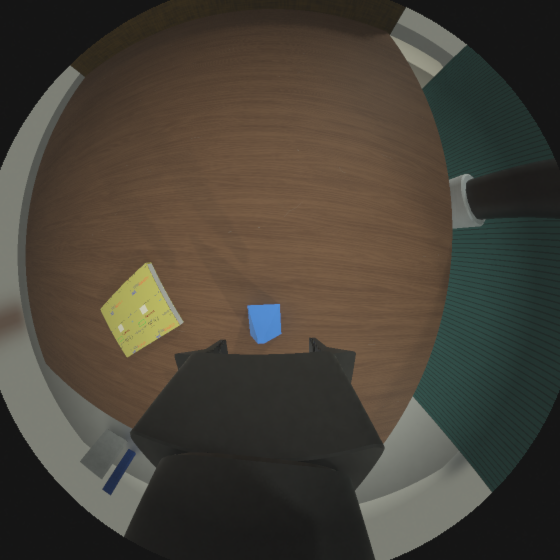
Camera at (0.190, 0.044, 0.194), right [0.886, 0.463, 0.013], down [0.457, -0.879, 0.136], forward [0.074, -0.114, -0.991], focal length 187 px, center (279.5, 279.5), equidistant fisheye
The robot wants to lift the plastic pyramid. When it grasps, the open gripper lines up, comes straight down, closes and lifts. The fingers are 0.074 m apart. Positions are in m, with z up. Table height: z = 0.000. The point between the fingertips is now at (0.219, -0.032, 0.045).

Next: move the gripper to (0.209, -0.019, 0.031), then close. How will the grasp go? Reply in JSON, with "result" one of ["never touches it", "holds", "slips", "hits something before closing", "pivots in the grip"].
{"result": "holds"}

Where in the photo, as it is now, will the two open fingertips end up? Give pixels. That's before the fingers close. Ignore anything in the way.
(225, 326) and (303, 324)

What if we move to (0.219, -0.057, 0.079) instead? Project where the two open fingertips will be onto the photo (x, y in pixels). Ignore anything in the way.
(207, 387) and (298, 389)
